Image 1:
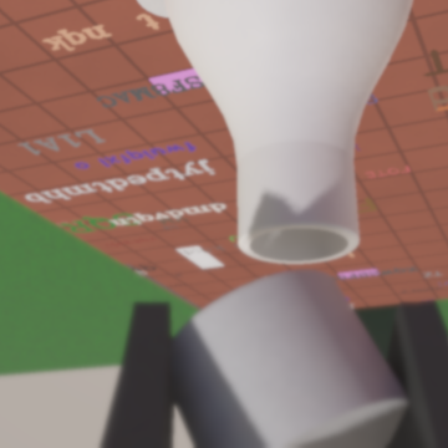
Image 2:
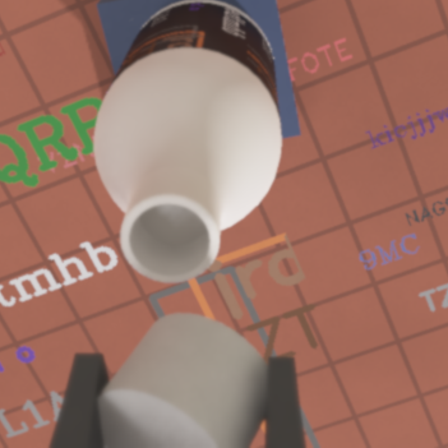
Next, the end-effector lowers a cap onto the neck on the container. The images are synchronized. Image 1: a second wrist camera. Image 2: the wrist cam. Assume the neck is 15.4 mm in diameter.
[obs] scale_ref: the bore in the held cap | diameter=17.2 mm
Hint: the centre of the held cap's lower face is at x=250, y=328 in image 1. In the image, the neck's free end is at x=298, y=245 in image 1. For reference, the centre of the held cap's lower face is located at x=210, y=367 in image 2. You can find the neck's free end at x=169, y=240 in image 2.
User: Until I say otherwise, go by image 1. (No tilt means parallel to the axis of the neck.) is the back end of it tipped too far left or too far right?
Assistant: right
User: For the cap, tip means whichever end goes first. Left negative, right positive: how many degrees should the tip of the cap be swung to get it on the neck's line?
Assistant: 25.4°
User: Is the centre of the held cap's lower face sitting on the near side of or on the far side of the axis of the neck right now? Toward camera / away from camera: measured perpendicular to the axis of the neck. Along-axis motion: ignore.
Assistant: near side
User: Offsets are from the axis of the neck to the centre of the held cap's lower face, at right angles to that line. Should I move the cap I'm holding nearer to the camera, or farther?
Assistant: I should move it farther.
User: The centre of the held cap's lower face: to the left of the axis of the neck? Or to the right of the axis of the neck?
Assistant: left
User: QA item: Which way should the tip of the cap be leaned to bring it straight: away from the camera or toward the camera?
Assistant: The tip should be leaned 11.1° toward the camera.
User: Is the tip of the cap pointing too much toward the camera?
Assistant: No
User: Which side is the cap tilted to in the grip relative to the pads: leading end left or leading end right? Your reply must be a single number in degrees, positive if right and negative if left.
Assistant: -24.1
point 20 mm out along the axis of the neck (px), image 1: x=305, y=408
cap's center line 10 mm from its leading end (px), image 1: x=294, y=413
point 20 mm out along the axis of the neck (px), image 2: x=156, y=311
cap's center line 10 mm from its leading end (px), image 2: x=177, y=419
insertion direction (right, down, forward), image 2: [0.01, -0.36, 0.93]
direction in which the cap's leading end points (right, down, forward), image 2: [0.42, -0.51, 0.75]
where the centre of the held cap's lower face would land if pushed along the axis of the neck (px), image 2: x=214, y=314
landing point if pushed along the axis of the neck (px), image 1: x=248, y=206
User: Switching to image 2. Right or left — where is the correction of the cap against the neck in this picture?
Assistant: Left
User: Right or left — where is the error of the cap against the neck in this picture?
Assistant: Right
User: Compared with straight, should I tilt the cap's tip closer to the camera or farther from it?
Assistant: Farther from the camera.
